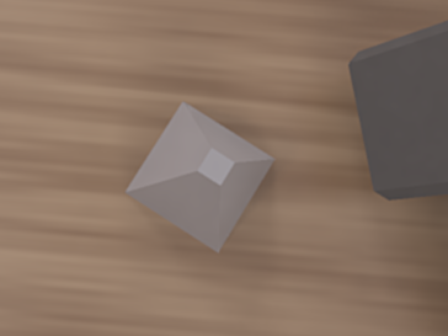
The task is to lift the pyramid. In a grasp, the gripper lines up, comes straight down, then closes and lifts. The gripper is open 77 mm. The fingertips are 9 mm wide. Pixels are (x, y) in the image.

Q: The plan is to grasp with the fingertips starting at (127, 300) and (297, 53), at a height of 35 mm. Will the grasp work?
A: Yes
